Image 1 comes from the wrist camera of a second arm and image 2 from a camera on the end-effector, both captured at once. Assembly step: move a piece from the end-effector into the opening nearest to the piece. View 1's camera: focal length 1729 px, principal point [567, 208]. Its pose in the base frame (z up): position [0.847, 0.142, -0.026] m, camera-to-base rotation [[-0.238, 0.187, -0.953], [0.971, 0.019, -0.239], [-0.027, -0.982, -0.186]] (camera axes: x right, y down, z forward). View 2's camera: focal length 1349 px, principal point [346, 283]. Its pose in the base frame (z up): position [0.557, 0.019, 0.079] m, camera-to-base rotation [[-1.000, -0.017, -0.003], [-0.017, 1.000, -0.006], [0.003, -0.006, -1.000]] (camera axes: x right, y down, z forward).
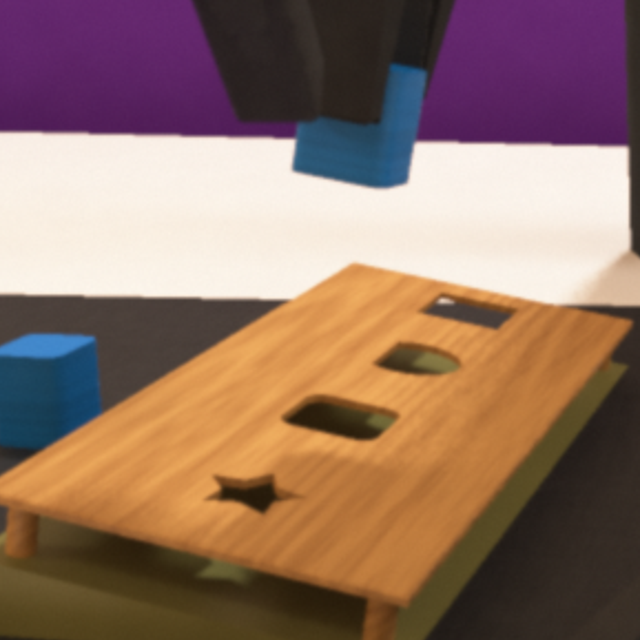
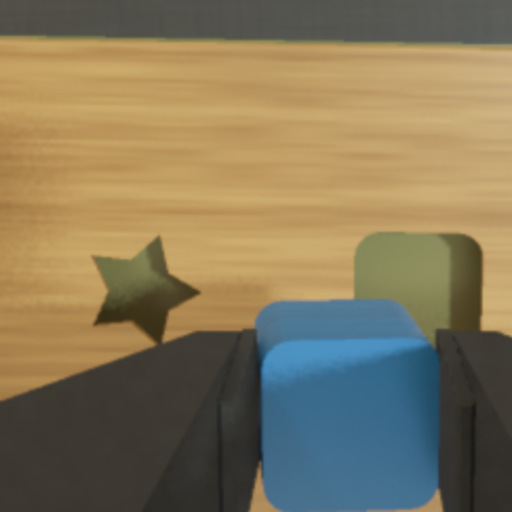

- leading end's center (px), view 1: [350, 177]
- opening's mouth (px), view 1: [341, 416]
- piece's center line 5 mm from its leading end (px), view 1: [354, 149]
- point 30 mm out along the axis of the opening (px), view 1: [359, 269]
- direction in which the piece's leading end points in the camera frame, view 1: [-0.17, 0.98, 0.13]
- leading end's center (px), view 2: [332, 376]
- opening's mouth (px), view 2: [418, 296]
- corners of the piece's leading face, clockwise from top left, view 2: [253, 301], [410, 298], [409, 448], [255, 453]
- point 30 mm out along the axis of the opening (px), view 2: [430, 338]
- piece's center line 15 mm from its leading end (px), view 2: [345, 411]
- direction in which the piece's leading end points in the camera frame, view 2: [-0.10, -0.18, 0.98]
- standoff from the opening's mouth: 50.3 mm
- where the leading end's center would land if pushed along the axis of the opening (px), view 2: [336, 297]
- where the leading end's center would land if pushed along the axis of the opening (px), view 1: [318, 437]
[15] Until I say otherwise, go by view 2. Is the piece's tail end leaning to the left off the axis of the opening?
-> no
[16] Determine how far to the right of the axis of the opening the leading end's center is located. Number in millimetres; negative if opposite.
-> -12.5
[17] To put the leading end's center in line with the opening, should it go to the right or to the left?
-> right
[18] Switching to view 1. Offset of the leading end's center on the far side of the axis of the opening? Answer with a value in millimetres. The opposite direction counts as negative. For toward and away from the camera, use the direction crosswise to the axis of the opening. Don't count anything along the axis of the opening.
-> -12.0
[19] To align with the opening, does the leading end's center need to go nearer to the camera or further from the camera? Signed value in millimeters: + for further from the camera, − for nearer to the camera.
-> 12.0
